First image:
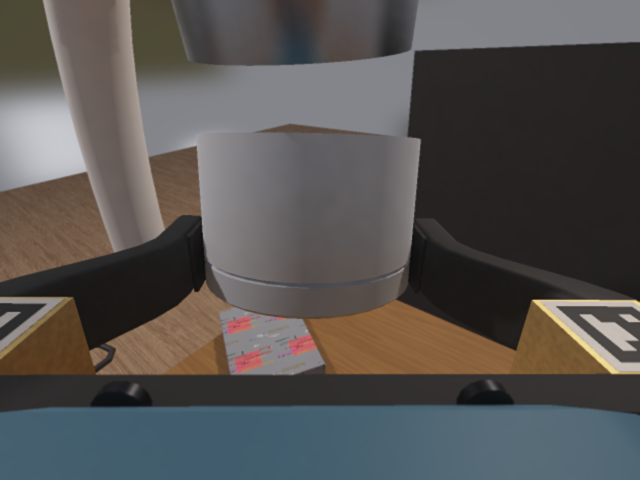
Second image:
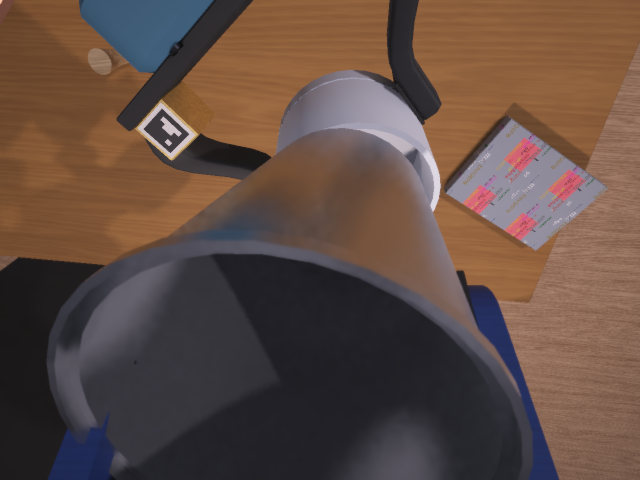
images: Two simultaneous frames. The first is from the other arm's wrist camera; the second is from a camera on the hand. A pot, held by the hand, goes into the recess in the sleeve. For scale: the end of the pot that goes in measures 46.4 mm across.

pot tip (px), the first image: (300,50)
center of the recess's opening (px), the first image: (309,138)
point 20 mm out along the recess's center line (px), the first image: (310,53)
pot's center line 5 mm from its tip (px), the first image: (298,23)
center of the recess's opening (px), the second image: (354,199)
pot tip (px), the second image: (340,212)
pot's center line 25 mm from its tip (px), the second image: (327,258)
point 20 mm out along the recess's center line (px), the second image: (358,243)
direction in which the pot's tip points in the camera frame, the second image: [0.16, -0.47, 0.87]
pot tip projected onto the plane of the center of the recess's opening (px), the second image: (338,175)
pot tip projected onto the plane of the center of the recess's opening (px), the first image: (300,136)
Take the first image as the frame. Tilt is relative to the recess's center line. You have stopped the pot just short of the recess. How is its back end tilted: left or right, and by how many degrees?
Left, 4°
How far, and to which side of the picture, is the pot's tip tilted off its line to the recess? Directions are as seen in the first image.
4° to the right
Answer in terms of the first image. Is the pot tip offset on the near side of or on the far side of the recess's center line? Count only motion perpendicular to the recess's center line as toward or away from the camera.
near side
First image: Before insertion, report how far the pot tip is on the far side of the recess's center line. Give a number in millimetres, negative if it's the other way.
-11.2
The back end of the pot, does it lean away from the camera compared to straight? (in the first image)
No
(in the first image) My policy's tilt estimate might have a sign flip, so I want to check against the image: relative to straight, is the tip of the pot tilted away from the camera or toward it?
The tip is tilted away from the camera.
